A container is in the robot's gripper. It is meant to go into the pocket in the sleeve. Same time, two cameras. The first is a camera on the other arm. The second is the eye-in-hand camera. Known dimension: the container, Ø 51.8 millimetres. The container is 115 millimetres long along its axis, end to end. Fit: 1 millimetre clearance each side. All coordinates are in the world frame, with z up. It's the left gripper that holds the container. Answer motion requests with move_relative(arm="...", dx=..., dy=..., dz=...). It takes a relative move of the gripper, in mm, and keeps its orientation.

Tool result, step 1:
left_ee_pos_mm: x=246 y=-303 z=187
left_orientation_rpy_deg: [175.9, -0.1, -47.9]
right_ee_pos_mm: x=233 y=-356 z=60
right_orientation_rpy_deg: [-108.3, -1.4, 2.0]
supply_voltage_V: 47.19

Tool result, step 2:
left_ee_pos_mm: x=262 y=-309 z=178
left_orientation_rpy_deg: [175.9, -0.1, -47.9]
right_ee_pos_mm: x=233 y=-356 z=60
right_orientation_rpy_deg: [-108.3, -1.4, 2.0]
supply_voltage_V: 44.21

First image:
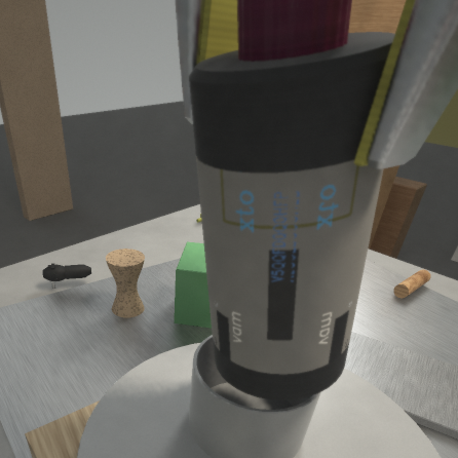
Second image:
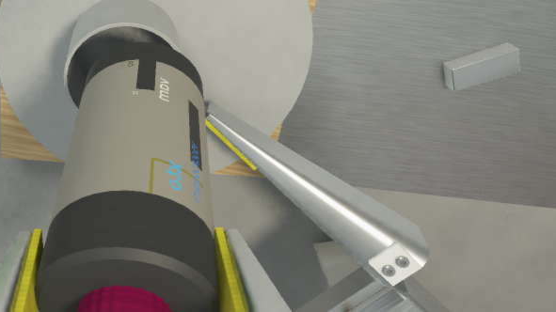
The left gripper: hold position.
move_relative(arm="left", dx=0, dy=0, dz=0)

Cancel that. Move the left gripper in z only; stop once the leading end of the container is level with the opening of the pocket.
move_relative(arm="left", dx=0, dy=0, dz=-9)
